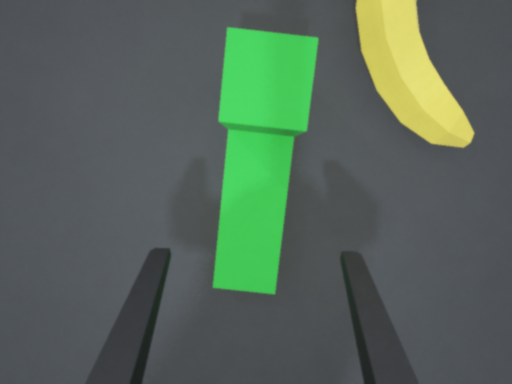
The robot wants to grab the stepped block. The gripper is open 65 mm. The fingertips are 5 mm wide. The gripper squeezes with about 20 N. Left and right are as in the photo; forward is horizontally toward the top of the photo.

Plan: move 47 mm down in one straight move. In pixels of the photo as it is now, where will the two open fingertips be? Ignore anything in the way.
[193, 224] and [318, 227]

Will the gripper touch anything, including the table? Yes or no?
No

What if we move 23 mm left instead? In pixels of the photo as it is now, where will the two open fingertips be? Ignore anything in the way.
[110, 251] and [280, 254]

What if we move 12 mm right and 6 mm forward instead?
[200, 237] and [372, 240]

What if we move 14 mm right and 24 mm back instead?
[207, 312] and [373, 315]

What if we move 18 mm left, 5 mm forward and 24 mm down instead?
[144, 225] and [287, 228]
